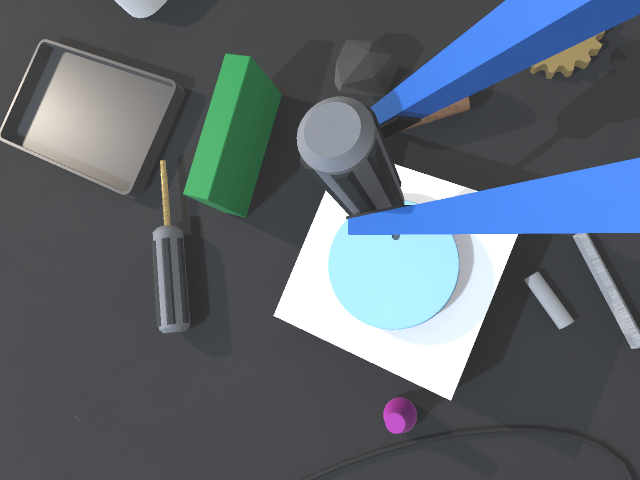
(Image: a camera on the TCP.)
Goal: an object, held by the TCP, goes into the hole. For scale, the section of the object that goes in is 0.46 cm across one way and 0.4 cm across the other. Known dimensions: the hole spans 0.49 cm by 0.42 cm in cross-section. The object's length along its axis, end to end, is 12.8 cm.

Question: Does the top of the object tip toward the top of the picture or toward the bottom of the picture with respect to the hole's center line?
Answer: up
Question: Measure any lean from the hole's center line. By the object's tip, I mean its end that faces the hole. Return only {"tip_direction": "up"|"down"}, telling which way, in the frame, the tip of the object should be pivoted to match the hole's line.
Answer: {"tip_direction": "up"}
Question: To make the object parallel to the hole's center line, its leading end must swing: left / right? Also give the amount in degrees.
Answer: 0°
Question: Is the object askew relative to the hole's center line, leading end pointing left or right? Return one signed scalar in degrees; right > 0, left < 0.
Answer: 0
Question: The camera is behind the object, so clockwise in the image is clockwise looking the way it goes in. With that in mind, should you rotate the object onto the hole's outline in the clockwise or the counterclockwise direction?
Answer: Rotate it in the clockwise direction.
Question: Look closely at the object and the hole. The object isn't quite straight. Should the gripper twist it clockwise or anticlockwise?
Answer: clockwise
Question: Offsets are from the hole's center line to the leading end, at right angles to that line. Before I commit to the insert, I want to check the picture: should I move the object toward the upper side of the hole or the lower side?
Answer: Move it toward the upper side in the picture.
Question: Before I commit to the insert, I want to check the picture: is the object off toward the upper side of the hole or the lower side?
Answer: It's off toward the lower side in the picture.
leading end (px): x=395, y=231
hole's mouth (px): x=396, y=236
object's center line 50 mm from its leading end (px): x=380, y=207
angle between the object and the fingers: 39°
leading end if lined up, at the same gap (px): x=391, y=230
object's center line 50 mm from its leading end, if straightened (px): x=379, y=211
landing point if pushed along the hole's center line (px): x=400, y=237
